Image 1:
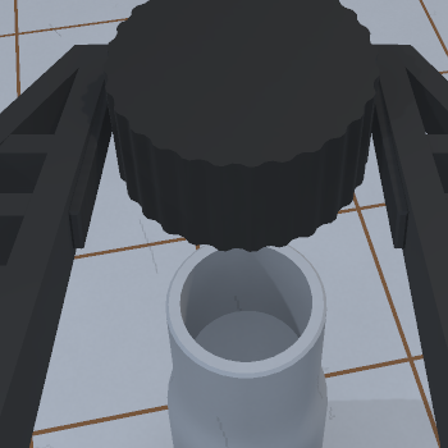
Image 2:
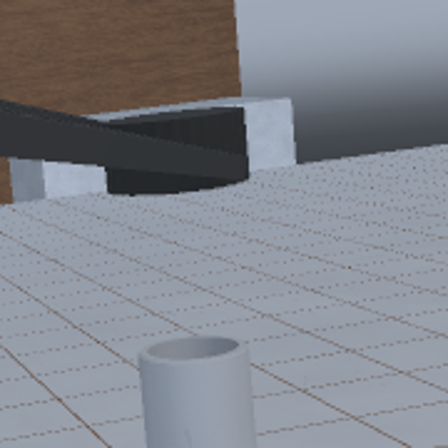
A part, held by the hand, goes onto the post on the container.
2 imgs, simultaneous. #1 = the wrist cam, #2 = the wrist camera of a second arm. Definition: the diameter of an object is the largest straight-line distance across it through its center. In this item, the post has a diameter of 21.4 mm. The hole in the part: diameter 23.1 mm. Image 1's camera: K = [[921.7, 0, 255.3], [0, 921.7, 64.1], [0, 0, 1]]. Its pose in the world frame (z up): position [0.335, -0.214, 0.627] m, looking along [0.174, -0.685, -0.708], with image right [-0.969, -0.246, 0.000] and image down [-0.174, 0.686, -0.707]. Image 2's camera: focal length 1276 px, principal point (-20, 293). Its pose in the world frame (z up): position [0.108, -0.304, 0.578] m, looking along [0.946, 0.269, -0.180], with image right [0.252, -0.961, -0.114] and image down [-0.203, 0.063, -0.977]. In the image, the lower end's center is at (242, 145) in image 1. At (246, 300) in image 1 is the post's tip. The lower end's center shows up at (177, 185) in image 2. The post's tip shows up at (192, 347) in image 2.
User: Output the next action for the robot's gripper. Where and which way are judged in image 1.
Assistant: It's lined up and straight, so push it straight on.
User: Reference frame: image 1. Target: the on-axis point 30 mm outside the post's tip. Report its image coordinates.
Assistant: (244, 156)
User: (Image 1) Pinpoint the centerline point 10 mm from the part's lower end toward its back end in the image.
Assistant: (241, 81)
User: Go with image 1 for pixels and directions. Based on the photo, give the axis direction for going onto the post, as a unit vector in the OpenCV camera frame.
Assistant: [0.00, 0.71, 0.71]
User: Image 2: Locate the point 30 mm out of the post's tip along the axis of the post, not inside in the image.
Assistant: (179, 195)
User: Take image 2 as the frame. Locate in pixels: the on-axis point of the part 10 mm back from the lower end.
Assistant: (173, 132)
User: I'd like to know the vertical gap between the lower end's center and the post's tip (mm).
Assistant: 31.9 mm
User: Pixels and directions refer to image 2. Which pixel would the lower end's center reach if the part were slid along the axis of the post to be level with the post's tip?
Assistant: (192, 347)
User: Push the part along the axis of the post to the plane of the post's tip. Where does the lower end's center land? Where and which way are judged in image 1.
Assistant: (245, 301)
